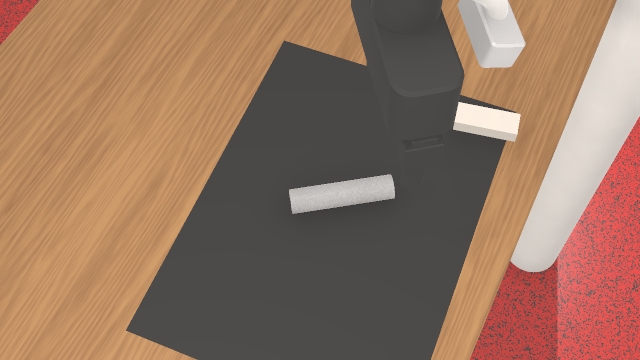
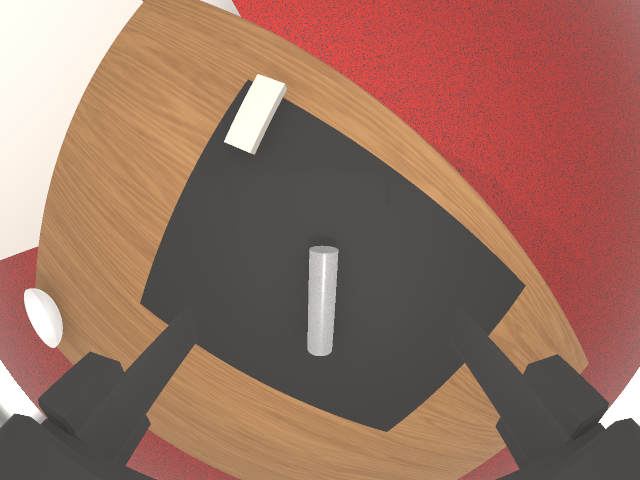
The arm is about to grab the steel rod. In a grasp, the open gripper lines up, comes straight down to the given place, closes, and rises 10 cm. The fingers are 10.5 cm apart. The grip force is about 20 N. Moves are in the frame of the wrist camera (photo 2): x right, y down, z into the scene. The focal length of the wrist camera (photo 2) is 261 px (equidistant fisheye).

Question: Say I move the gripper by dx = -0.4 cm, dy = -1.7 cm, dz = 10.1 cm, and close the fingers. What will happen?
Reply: It's held firmly, and lifts cleanly.

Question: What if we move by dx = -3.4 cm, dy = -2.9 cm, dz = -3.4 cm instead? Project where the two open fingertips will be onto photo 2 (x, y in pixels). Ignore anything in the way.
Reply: [73, 256] and [404, 265]

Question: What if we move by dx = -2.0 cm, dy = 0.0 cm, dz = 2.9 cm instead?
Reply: [187, 304] and [388, 310]

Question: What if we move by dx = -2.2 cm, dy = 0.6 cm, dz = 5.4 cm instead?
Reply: [204, 305] and [375, 310]

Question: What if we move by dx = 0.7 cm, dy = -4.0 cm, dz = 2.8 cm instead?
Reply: [230, 229] and [441, 230]

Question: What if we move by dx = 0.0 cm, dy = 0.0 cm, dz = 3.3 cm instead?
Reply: [222, 305] and [423, 306]

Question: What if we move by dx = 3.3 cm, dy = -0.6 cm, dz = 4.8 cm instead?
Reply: [287, 291] and [461, 287]

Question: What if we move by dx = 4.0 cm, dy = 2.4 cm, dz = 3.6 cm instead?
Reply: [300, 349] and [477, 338]

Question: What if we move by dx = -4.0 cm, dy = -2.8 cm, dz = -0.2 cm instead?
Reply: [118, 254] and [359, 259]
